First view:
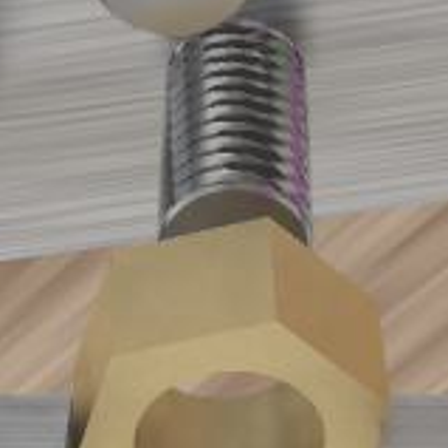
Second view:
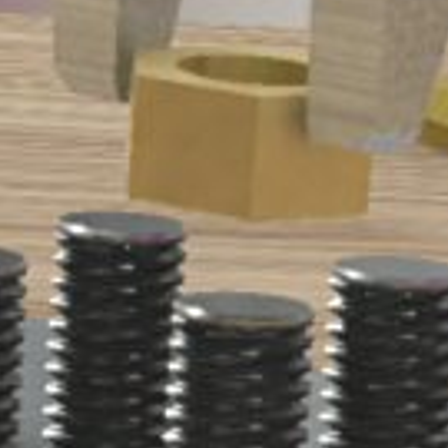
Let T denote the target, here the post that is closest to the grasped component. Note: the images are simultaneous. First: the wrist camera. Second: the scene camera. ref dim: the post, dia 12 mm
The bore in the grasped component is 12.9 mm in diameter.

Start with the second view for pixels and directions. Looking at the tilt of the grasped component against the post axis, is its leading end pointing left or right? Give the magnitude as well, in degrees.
Left, 1°
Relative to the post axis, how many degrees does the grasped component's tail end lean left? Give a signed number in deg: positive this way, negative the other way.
-1
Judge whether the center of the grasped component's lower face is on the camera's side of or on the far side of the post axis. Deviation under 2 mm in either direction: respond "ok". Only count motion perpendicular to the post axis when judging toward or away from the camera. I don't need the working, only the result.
ok
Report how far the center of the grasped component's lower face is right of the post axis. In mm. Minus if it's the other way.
-0.5
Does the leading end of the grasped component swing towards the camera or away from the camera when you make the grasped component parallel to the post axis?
Towards
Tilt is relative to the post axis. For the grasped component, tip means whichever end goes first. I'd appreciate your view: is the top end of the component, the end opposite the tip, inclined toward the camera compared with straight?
Yes
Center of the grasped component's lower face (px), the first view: (224, 331)
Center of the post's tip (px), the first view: (235, 247)
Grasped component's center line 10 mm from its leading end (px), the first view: (229, 439)
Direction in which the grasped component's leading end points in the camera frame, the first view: [-0.04, -0.48, 0.87]
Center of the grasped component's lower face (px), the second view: (244, 194)
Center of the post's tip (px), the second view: (244, 303)
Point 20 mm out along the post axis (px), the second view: (258, 58)
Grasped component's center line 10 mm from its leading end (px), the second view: (254, 72)
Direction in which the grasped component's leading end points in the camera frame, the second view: [-0.08, 0.99, 0.14]
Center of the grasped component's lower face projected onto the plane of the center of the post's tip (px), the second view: (237, 302)
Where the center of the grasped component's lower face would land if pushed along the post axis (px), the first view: (224, 246)
